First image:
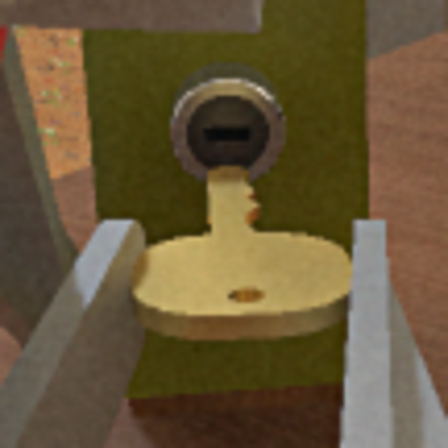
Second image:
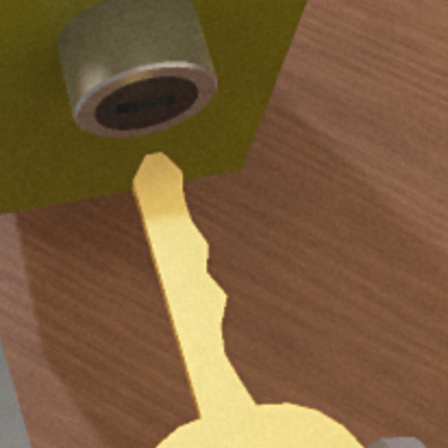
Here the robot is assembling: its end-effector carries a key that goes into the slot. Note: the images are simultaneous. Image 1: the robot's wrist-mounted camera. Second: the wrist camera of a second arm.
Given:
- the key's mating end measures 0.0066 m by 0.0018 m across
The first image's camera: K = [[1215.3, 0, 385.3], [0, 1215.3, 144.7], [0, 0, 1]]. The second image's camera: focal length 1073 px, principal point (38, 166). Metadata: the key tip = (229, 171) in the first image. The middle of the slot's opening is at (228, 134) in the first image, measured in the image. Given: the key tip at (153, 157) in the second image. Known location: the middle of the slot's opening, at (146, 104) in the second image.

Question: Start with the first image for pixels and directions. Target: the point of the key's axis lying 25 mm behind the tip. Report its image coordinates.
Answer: (236, 226)
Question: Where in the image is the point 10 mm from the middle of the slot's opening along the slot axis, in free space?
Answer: (229, 155)
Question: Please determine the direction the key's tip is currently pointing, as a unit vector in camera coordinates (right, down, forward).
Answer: [-0.16, -0.27, 0.95]
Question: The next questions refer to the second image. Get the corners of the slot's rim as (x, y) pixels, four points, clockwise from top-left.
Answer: (117, 104), (176, 94), (174, 103), (116, 114)
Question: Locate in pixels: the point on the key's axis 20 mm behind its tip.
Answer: (199, 312)
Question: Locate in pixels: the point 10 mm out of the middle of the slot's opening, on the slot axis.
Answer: (166, 180)
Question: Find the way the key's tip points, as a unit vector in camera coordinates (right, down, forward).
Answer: [-0.21, -0.86, 0.46]
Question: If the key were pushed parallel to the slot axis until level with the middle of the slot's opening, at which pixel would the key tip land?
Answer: (143, 120)
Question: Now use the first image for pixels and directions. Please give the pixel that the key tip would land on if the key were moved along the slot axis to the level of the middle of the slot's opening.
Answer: (229, 159)
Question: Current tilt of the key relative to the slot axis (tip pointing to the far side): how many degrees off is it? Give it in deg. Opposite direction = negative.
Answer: 3.1
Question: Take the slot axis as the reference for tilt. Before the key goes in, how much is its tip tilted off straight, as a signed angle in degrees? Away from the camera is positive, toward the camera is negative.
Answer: +3.1°
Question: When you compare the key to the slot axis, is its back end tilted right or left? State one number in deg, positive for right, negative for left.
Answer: 1.2
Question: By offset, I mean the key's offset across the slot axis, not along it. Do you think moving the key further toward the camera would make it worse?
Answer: No
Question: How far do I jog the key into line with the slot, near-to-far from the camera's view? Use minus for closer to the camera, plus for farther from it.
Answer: -4.2 mm
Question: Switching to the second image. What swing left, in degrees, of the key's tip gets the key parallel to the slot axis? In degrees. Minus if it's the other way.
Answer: -1.8
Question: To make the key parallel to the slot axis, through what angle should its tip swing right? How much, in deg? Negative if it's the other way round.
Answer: 1.8
